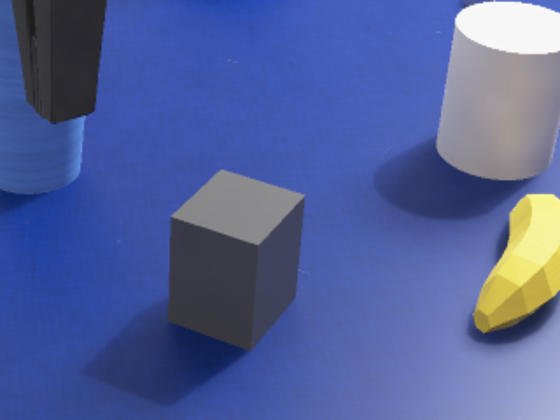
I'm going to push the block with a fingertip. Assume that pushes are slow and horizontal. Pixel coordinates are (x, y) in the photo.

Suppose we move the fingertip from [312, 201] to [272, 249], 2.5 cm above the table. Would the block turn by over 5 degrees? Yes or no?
Yes
